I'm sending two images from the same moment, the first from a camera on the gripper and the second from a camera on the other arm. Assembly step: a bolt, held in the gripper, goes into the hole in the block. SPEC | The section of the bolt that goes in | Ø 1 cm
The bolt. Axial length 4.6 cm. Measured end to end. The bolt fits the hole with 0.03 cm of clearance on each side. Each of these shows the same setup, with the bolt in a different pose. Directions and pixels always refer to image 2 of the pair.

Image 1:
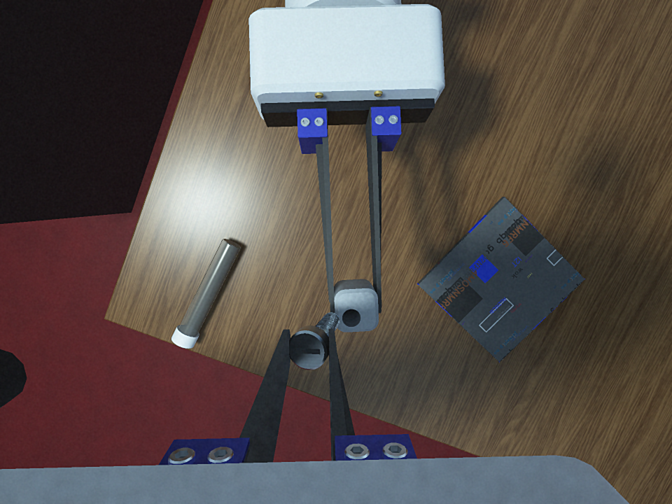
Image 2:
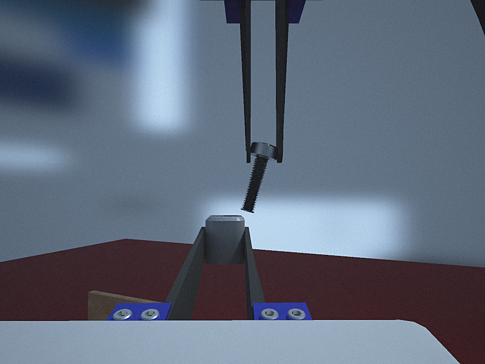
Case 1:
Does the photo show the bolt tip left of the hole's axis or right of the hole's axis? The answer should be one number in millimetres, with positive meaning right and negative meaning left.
11.2

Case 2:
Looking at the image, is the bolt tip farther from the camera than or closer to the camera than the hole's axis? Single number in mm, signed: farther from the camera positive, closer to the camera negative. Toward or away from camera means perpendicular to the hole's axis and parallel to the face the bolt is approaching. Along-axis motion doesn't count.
0.1
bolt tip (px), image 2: [247, 211]
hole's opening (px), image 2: [230, 215]
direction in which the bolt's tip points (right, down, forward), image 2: [-0.27, 0.96, -0.03]

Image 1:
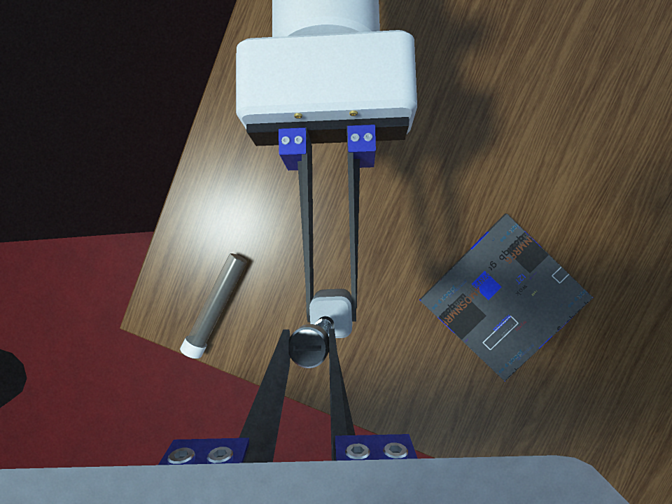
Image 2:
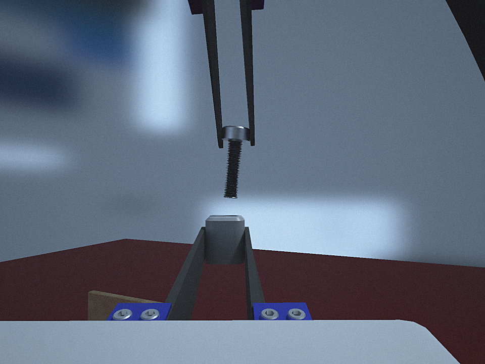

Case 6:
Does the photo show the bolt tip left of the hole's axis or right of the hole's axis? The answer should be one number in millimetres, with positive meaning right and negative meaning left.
0.0

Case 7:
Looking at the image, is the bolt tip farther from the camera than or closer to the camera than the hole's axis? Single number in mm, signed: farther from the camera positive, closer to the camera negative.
-1.8
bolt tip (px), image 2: [230, 197]
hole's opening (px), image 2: [230, 215]
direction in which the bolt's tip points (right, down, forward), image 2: [-0.09, 1.00, 0.04]

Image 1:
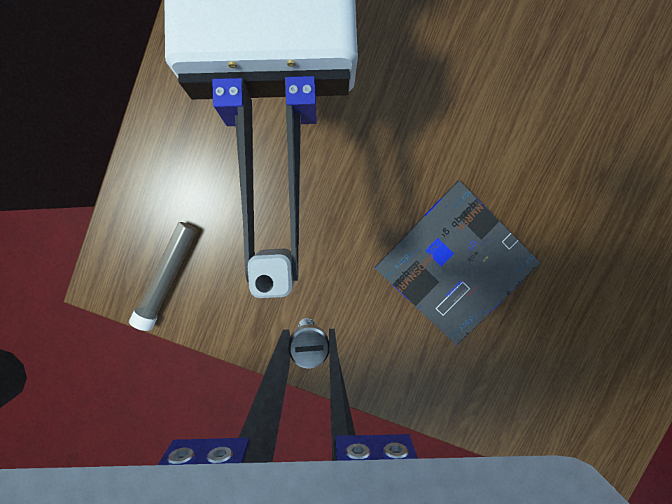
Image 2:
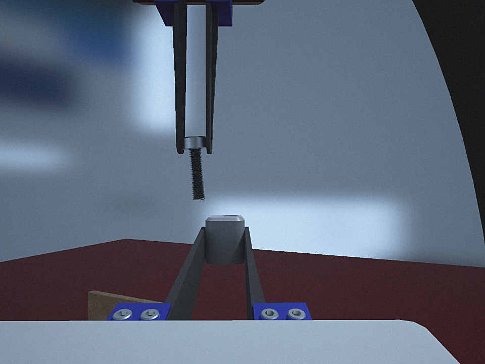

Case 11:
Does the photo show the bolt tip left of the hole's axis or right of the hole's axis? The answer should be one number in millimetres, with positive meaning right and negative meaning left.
-22.1

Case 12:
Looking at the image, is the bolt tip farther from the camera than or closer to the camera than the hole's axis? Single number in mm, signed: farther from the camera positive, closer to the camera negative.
25.3
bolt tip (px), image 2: [199, 199]
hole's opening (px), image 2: [230, 215]
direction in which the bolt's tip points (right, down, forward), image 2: [0.07, 1.00, 0.07]
